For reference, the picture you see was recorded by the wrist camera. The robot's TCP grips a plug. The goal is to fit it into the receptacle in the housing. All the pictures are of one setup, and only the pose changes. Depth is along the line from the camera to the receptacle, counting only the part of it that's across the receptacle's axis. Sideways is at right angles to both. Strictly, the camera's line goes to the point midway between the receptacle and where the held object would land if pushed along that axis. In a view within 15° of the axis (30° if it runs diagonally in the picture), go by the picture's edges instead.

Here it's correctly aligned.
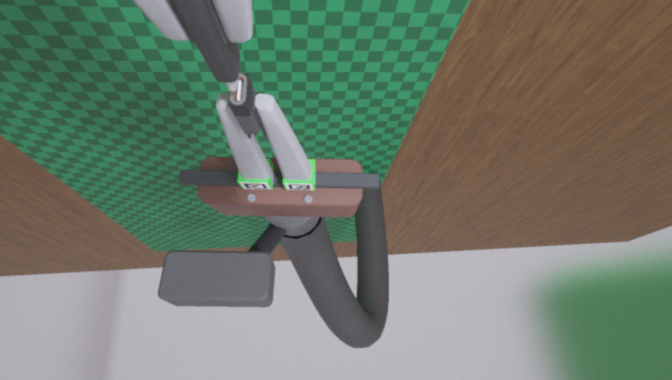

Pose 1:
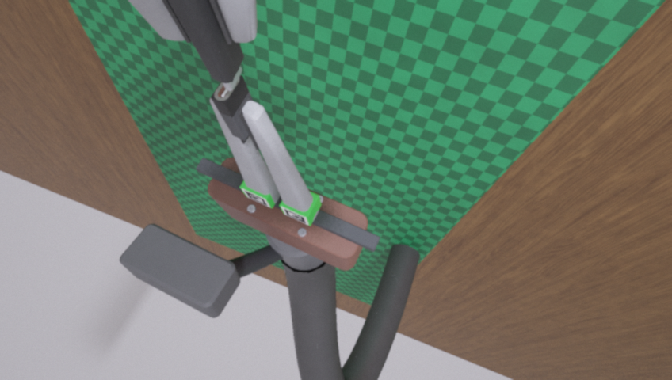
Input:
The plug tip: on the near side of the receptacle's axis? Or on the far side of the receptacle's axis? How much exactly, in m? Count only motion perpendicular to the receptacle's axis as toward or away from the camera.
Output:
near side, 0.0037 m
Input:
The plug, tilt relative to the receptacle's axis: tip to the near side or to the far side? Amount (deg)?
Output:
far side, 8.5 deg
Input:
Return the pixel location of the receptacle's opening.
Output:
(227, 86)
